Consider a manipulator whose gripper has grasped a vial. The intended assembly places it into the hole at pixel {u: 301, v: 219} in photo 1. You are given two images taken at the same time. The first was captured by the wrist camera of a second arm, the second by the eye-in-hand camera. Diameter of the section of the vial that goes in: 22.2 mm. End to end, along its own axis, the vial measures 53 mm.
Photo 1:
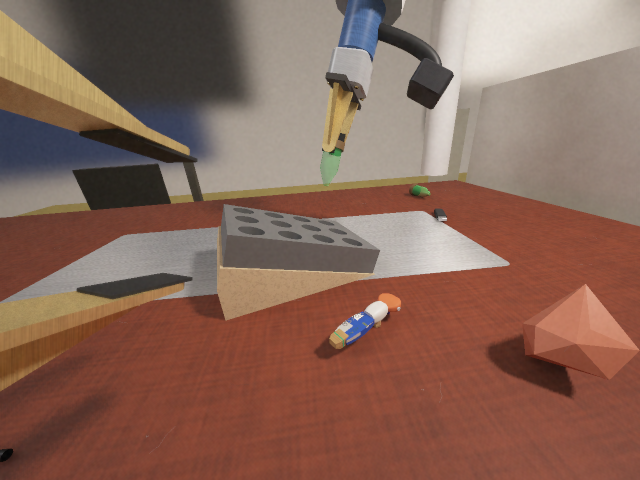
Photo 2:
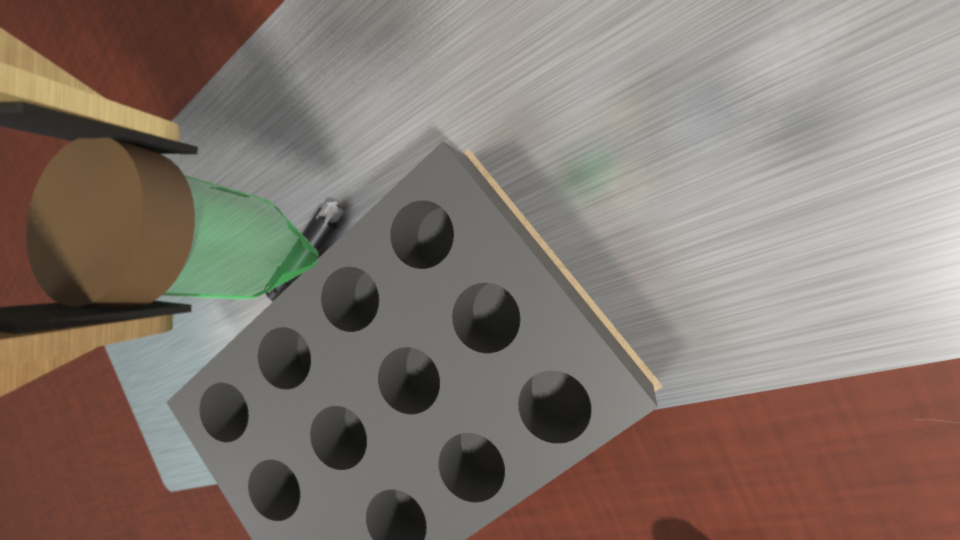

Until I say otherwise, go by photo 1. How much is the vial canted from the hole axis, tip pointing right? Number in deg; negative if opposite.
2

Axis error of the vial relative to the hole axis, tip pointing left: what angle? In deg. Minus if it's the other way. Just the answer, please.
-2

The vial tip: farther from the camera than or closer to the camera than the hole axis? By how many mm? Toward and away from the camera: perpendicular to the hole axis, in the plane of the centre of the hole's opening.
9.5 mm farther

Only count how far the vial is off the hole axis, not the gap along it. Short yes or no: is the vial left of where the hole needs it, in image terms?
No

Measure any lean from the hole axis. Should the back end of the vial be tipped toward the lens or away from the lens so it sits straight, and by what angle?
Toward the lens, 7°

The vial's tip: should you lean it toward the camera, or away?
away

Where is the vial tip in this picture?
(325, 185)

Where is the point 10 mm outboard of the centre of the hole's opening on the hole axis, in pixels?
(303, 211)

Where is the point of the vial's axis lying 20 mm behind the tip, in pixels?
(328, 169)

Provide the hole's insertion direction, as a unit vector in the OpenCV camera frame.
[-0.24, 0.93, 0.27]

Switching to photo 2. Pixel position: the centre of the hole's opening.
(349, 299)

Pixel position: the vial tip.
(309, 257)

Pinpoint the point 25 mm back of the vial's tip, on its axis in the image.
(229, 244)

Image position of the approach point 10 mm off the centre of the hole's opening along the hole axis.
(333, 301)

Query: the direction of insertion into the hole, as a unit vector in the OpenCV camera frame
[0.28, -0.02, 0.96]

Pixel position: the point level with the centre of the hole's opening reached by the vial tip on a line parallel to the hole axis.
(391, 257)

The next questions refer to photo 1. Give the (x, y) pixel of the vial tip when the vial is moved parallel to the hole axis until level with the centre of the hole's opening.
(316, 221)
